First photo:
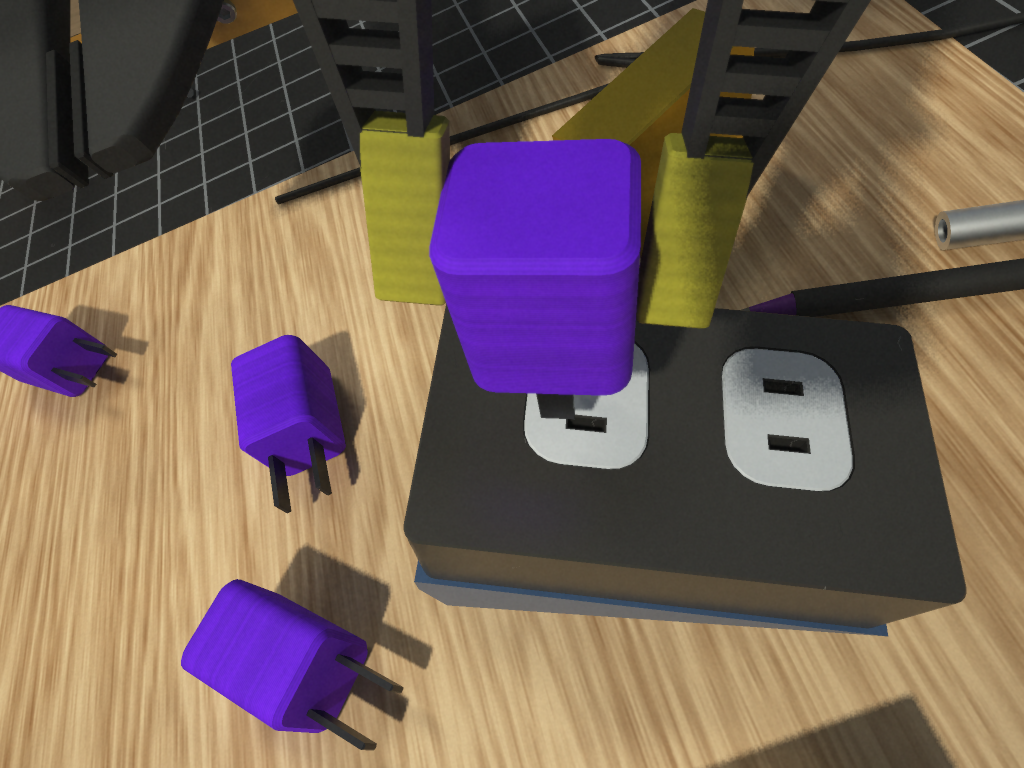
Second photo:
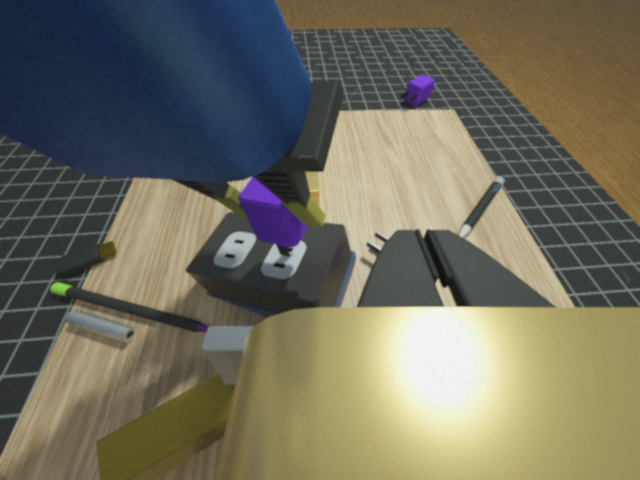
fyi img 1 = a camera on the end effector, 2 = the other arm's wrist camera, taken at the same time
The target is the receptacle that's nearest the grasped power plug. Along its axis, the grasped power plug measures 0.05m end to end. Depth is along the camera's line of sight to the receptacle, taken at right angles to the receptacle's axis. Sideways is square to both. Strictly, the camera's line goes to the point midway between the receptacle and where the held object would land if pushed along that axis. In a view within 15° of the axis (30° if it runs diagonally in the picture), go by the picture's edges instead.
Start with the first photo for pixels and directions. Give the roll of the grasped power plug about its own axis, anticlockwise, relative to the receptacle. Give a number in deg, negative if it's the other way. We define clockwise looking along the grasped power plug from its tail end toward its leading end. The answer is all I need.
0

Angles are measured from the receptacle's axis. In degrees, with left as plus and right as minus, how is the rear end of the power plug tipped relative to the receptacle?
+8°

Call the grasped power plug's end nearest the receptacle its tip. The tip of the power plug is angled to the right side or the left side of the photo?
It is angled to the right side.

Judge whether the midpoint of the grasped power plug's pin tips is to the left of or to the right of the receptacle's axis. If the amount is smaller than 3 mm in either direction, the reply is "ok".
Left

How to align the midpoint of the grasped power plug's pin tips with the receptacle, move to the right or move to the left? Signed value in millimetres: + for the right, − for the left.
5.7

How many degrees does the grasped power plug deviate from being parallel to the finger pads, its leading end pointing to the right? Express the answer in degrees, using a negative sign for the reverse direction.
8

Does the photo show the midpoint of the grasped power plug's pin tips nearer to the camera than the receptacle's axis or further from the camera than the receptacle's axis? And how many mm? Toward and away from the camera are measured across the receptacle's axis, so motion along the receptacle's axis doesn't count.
Nearer, 3.6 mm

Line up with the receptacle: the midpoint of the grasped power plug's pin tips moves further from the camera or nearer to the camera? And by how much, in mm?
Further, 3.6 mm
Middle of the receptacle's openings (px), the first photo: (588, 395)
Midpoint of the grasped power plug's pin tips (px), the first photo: (560, 386)
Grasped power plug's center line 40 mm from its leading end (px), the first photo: (542, 246)
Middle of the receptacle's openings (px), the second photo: (283, 257)
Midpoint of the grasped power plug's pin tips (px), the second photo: (289, 247)
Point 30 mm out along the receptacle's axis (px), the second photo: (265, 226)
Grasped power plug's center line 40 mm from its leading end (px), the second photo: (273, 200)
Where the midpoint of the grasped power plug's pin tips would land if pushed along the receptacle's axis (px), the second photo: (293, 254)
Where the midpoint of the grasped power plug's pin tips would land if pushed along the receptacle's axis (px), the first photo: (557, 405)

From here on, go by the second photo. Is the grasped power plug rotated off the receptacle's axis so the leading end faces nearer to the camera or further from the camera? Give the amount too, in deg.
Further, 6 degrees

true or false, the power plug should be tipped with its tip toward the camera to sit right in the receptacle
true
